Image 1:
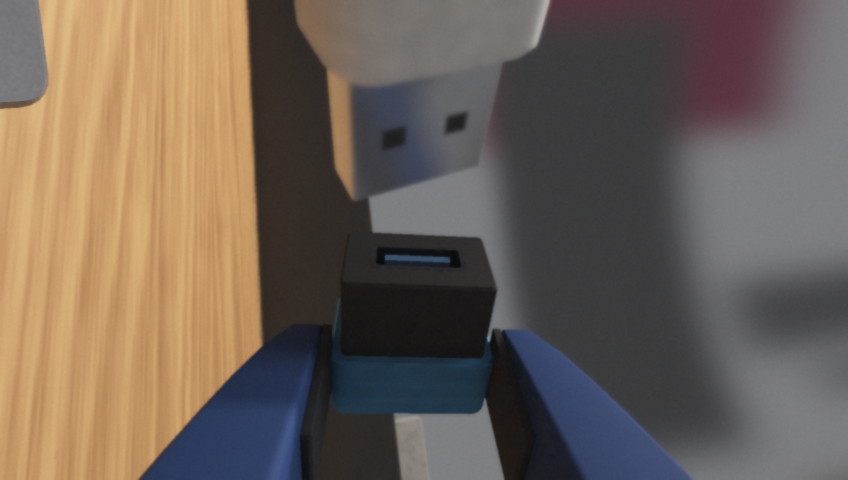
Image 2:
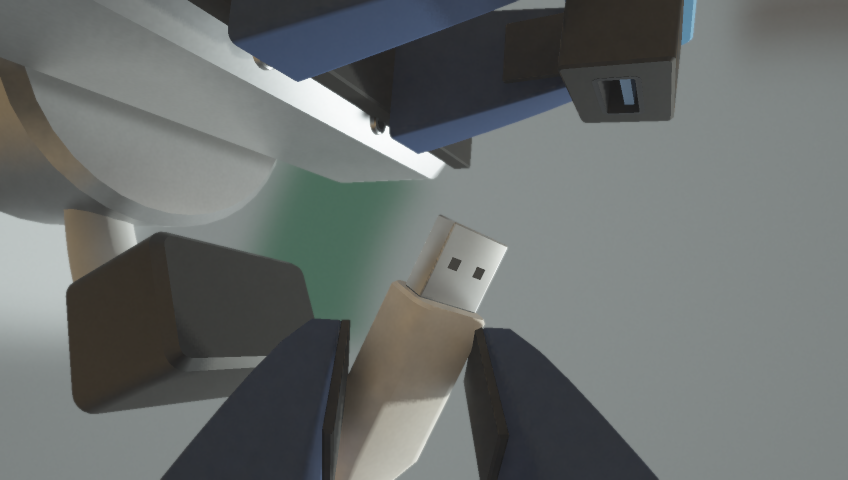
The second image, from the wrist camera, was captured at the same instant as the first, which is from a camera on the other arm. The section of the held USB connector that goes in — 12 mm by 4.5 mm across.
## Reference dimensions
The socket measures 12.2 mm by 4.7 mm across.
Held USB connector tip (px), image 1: [408, 168]
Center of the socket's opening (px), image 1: [418, 257]
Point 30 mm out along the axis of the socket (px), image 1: [440, 35]
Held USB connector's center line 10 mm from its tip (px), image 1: [417, 63]
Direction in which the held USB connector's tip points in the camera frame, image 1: [-0.09, 0.63, 0.77]
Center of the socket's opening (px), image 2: [619, 97]
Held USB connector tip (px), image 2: [474, 230]
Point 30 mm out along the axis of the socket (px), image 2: [596, 304]
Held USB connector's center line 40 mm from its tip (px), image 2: [365, 455]
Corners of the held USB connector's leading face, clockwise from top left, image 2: [438, 213], [491, 237], [508, 246], [455, 221]
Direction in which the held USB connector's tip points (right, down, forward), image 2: [0.43, -0.90, -0.08]
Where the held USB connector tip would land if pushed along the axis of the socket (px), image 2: [492, 95]
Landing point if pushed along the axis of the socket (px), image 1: [395, 346]

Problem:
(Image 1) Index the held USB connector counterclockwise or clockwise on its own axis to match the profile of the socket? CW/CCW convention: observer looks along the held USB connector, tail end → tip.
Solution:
Clockwise

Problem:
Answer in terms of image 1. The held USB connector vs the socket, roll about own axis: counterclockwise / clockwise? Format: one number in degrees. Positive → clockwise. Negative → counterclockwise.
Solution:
-25

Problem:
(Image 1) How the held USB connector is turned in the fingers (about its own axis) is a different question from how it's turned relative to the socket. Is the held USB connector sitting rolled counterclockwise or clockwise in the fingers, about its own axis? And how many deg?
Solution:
Clockwise, 30°

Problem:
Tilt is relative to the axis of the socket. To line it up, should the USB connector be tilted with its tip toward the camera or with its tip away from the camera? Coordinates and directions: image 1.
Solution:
Tilt it 20° with its tip toward the camera.

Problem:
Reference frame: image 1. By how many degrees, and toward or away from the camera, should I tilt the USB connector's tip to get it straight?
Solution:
20 degrees, toward the camera.

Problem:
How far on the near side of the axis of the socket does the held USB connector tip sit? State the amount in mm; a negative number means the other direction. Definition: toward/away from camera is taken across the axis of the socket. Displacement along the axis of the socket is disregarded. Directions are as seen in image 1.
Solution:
19

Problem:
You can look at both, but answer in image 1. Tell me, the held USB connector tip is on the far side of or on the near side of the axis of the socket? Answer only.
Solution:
Near side

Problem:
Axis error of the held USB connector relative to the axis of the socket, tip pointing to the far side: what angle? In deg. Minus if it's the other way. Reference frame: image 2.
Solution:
-4
